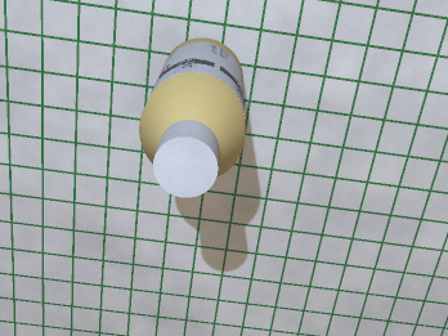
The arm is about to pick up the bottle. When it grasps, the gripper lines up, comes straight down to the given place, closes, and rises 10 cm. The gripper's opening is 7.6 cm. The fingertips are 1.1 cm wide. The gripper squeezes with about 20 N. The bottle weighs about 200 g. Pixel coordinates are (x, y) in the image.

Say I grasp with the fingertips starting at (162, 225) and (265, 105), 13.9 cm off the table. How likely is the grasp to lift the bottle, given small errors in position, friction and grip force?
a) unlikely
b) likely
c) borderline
b
